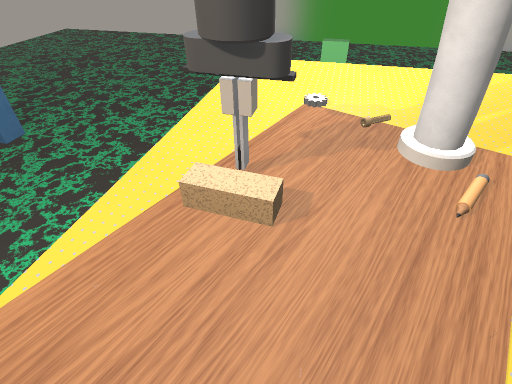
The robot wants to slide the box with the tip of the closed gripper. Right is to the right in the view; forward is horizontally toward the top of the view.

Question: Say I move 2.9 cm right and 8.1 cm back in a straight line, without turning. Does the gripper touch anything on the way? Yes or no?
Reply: Yes
